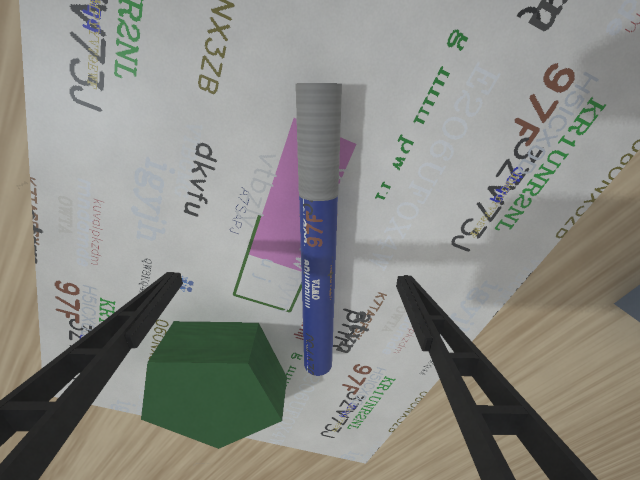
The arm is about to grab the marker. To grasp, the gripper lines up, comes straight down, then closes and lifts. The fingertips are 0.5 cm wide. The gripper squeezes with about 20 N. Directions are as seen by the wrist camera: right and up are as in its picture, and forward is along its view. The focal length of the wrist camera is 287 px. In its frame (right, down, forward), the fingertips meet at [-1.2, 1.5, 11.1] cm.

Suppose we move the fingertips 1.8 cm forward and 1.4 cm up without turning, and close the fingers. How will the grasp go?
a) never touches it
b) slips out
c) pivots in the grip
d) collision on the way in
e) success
e

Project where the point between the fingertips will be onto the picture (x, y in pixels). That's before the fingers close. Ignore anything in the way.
[294, 243]

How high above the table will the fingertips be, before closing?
0.7 cm

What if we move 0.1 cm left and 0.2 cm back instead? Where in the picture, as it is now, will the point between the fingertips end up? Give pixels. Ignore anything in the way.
[288, 280]

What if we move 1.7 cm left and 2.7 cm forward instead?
[259, 271]
